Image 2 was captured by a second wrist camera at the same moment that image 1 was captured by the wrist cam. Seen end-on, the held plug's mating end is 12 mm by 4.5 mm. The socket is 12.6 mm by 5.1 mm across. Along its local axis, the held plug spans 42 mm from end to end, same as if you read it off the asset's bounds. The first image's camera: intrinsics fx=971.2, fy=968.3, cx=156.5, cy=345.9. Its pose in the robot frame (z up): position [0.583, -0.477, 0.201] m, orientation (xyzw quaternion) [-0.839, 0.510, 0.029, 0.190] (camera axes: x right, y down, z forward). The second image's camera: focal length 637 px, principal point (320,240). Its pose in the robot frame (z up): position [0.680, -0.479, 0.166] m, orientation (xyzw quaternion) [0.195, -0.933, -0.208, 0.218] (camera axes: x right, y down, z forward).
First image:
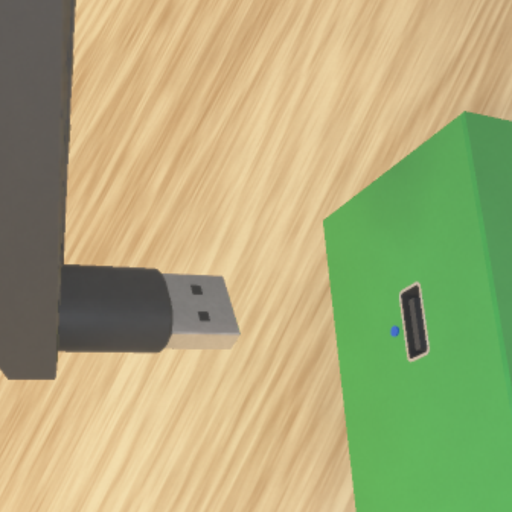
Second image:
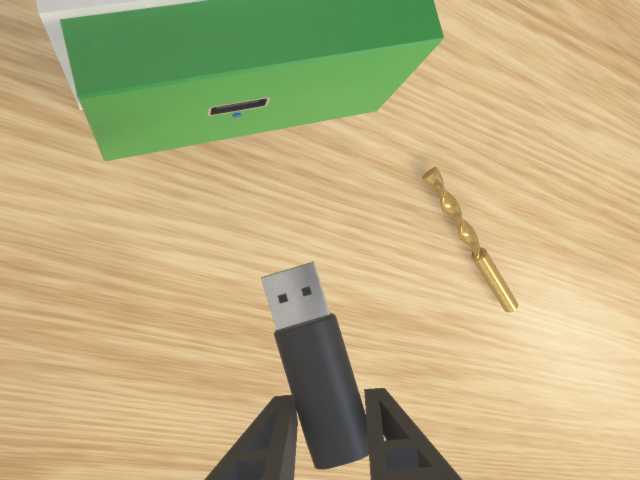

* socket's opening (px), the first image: (414,321)
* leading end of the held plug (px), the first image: (227,312)
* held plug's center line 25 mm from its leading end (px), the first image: (80,308)
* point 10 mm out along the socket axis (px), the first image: (367,316)
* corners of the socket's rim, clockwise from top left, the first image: (400,293), (418,283), (428,351), (409,359)
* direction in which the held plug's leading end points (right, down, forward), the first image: [0.93, 0.01, 0.37]
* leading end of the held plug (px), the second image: (287,269)
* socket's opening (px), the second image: (238,106)
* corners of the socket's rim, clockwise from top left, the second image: (211,107), (268,97), (264,105), (209,115)
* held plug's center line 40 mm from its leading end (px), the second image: (341,447)
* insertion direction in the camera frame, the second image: [-0.25, -0.97, 0.08]
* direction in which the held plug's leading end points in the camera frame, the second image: [-0.29, -0.96, 0.03]
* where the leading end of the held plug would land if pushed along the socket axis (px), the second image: (246,105)
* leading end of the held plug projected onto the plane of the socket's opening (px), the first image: (415,331)
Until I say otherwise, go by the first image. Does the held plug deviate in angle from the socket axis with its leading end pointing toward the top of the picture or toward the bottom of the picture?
up
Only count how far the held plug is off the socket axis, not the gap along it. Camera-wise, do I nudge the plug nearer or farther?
farther
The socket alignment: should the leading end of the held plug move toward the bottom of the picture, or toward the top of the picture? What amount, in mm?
up, 1.7 mm
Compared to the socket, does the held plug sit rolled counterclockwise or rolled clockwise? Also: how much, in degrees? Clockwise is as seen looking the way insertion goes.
counterclockwise, 17 degrees
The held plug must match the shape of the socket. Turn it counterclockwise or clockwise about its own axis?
clockwise
